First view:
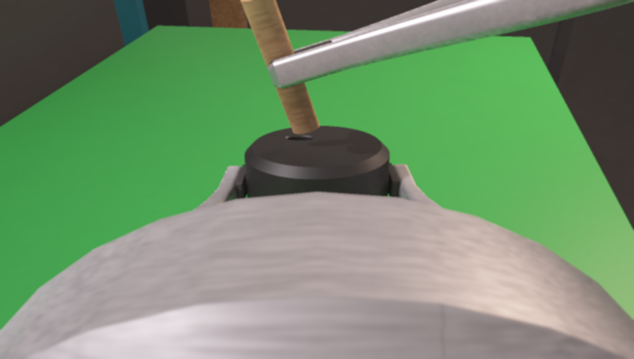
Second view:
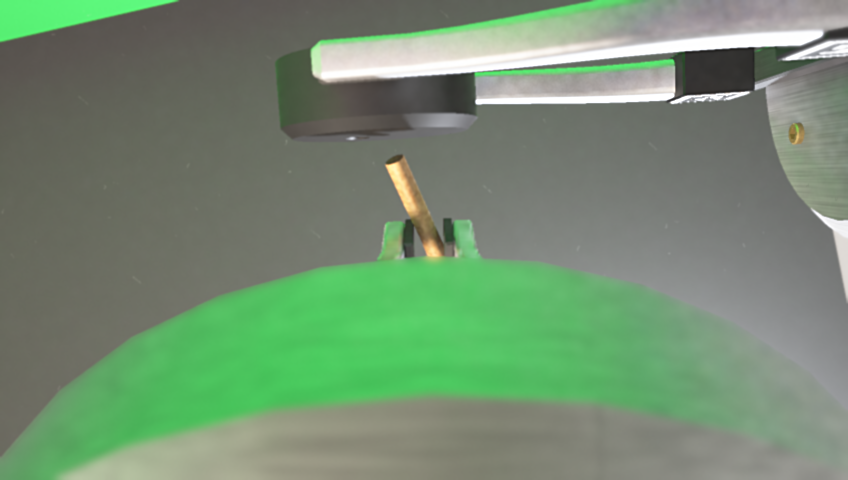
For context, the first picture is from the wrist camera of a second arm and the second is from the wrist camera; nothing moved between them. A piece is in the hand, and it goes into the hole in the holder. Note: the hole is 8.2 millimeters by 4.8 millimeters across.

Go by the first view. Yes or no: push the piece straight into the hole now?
No. Swing the piece's back end 16.4° right and 18.6° away from the camera, pivoting on its tip. Shift the piece 2.0 mm left and 8.5 mm away from the camera. Then push it straight in.
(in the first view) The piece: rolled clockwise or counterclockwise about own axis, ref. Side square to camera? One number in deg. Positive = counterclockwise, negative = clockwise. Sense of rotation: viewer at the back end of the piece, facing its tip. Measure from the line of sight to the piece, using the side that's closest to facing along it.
-15.7
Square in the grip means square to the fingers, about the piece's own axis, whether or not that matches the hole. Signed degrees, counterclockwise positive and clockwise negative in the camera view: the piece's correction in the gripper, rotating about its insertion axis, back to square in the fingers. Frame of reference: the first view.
3.7°
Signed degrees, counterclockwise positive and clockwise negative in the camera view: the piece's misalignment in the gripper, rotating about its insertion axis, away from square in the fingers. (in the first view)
-3.7°
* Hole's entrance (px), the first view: (299, 137)
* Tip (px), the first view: (306, 128)
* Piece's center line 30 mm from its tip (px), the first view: (270, 33)
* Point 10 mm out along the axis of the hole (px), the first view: (298, 105)
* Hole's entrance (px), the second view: (357, 138)
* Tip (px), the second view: (394, 159)
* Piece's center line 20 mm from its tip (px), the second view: (429, 236)
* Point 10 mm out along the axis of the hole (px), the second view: (360, 182)
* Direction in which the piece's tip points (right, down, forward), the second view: [-0.40, -0.86, -0.32]
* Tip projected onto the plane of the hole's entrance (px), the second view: (392, 135)
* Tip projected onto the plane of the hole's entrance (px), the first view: (306, 146)
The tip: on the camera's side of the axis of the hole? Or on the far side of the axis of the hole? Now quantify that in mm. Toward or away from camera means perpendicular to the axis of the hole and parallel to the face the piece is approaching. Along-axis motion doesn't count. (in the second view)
Camera's side, 3.6 mm
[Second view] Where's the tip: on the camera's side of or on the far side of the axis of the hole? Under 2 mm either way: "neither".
Camera's side
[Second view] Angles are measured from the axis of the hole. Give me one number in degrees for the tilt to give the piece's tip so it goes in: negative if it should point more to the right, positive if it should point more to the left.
-20.8°
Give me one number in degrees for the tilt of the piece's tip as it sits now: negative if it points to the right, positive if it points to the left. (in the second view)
+20.8°
